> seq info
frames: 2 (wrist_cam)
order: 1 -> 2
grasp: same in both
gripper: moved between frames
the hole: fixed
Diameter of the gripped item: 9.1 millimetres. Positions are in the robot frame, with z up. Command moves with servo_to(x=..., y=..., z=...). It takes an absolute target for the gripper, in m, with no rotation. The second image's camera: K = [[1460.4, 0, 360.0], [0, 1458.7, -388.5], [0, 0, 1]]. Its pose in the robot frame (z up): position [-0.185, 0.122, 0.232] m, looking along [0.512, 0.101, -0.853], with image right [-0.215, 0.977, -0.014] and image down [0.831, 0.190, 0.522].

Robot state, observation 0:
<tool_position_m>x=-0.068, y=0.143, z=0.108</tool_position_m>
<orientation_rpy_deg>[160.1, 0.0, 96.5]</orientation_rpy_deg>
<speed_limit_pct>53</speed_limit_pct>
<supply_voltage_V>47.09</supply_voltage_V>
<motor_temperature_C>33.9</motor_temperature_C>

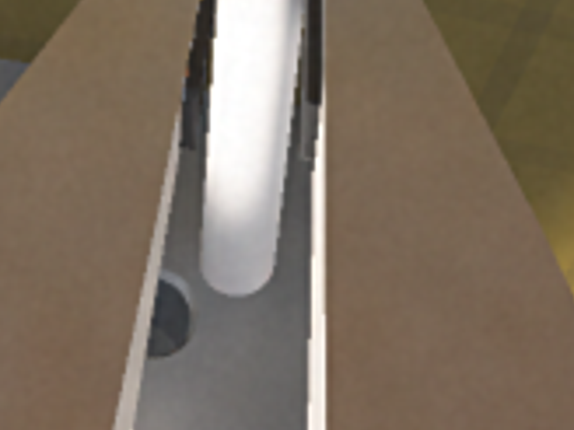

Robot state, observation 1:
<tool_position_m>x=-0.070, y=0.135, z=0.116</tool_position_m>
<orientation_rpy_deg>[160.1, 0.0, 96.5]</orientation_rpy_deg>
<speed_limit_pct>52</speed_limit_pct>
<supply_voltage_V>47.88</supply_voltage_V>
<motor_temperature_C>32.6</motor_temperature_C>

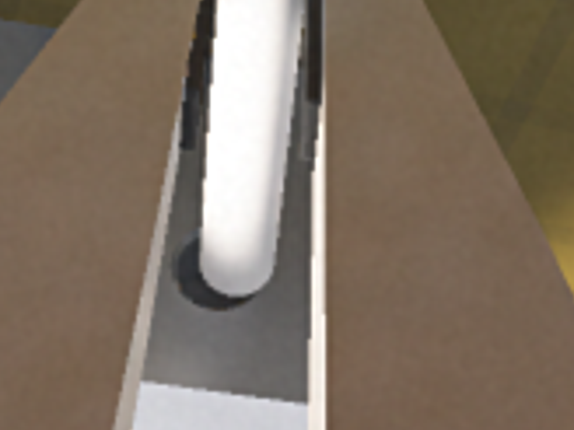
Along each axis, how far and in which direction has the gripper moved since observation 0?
x=-0.002, y=-0.008, z=0.008

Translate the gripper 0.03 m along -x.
servo_to(x=-0.100, y=0.135, z=0.116)
